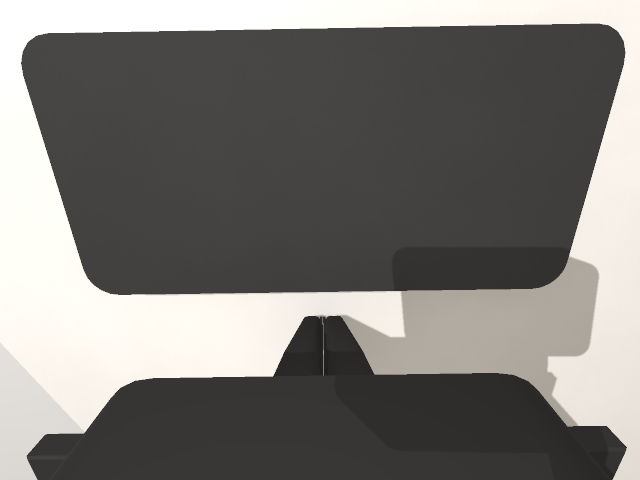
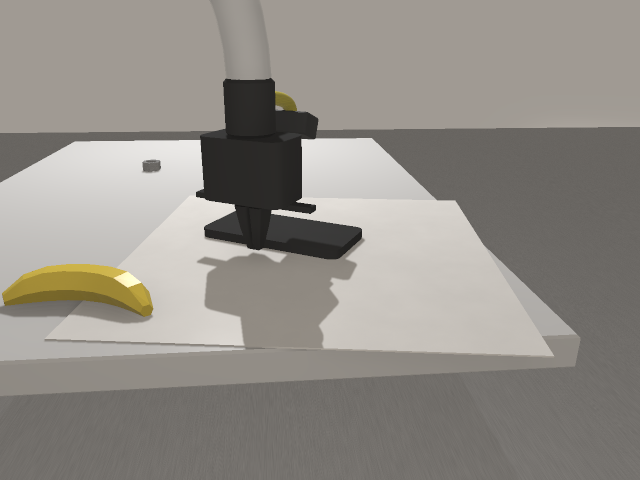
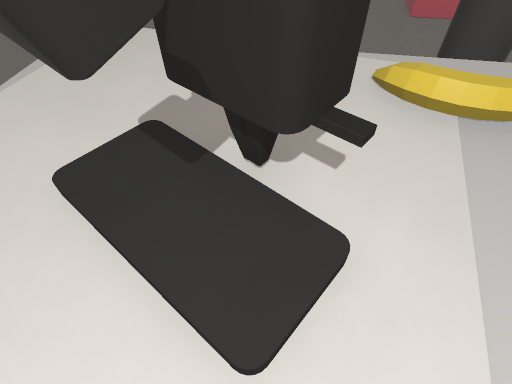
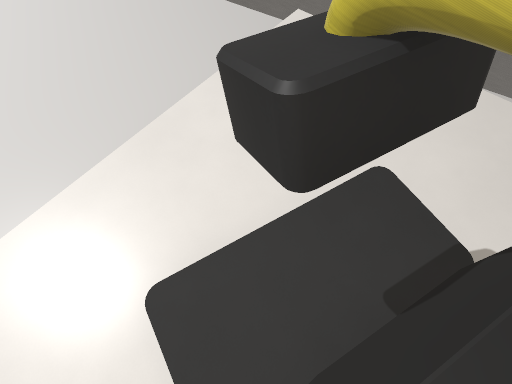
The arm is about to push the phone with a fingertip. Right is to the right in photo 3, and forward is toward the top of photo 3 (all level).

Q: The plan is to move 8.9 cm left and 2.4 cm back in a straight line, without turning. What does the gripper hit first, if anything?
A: The phone
